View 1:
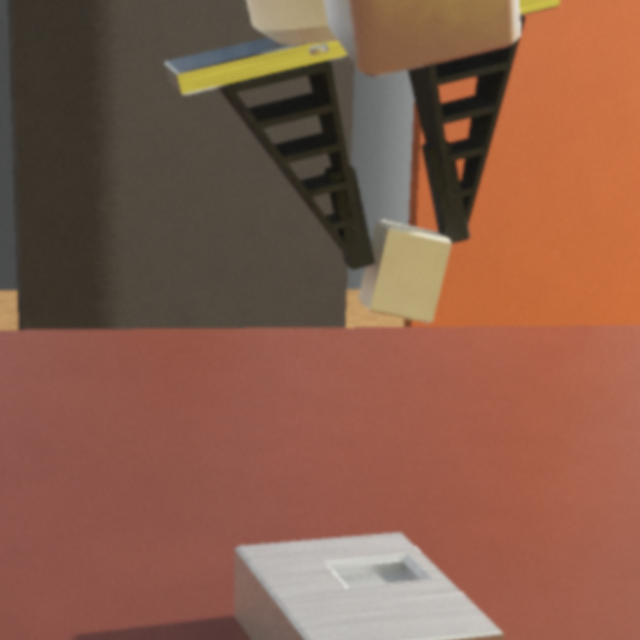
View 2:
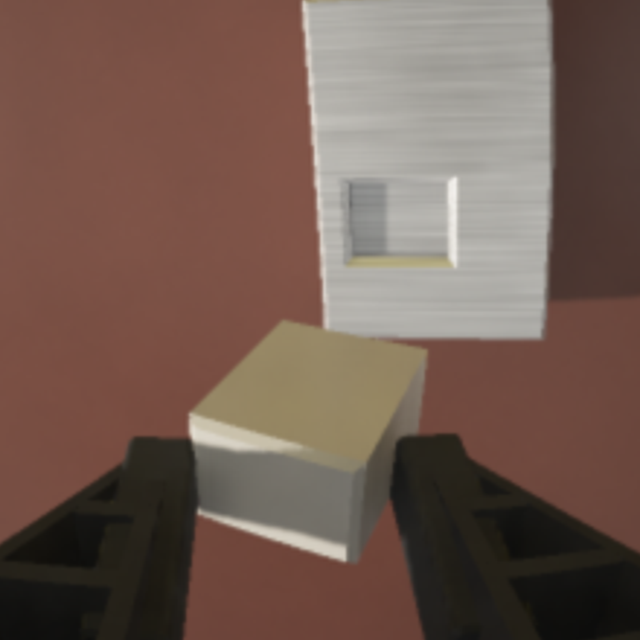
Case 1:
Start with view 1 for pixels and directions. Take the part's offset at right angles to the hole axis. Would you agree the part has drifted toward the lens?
Yes
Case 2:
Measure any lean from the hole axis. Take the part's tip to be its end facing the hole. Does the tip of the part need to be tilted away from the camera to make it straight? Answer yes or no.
yes
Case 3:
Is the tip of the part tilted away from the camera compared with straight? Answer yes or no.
no
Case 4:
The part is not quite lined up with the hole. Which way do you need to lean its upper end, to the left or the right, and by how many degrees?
To the left, 11°
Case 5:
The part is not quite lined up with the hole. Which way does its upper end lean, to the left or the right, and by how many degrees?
To the right, 11°
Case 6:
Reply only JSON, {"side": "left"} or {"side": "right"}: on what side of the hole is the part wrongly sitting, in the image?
{"side": "right"}
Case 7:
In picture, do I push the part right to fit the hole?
No
